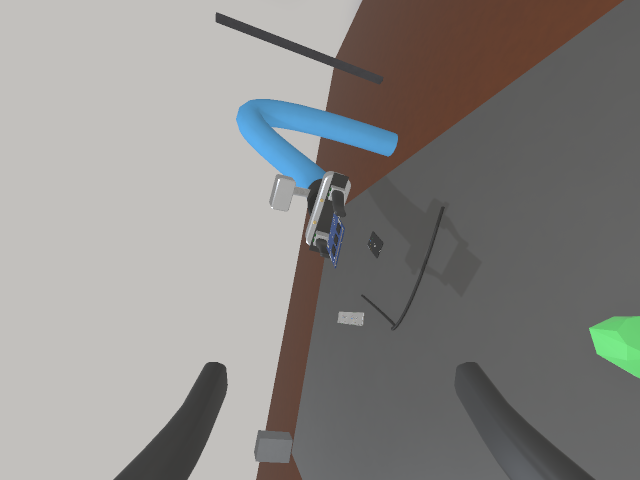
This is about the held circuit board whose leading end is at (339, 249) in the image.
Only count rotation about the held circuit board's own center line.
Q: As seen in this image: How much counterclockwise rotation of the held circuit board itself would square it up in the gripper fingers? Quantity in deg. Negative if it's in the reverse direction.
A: -8.0

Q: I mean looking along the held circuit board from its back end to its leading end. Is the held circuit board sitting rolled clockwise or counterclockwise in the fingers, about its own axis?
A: Clockwise
